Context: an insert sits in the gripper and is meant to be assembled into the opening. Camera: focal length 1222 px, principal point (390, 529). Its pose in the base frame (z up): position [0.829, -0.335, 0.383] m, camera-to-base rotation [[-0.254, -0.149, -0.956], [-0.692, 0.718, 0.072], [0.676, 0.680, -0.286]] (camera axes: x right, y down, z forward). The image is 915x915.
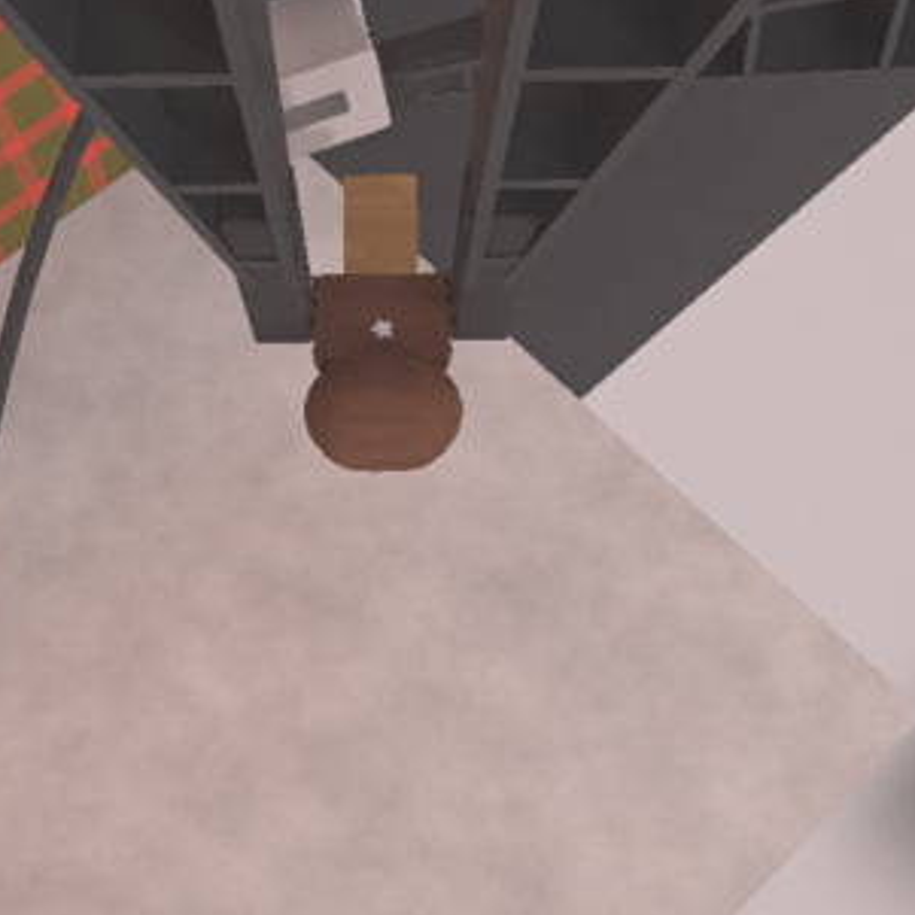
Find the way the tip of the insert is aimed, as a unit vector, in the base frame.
[-0.04, -0.68, -0.73]
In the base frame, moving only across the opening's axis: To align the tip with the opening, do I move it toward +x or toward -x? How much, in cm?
0.45 cm +x
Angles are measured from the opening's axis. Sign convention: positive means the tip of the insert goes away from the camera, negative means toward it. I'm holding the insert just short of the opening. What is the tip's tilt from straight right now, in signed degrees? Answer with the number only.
-12
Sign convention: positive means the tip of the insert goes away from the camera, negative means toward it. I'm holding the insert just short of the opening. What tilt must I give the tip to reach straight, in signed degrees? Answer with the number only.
12
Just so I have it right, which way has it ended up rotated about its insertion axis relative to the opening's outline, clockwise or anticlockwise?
Clockwise
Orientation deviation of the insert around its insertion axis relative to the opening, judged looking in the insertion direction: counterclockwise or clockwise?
clockwise
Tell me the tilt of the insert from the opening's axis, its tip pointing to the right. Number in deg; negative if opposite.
18
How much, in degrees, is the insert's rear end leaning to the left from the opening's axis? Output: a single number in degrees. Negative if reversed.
18
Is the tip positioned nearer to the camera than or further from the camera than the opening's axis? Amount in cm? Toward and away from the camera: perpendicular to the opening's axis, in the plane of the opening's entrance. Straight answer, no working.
0.39 cm further
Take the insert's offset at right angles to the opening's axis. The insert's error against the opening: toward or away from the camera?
Away
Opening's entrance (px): (310, 113)
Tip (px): (379, 181)
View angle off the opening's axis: 46°
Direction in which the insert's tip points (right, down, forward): [-0.02, -0.98, 0.20]
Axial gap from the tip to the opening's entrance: 1.31 cm
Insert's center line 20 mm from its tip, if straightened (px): (420, 288)
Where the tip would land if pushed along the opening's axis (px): (355, 116)
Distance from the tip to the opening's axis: 0.72 cm
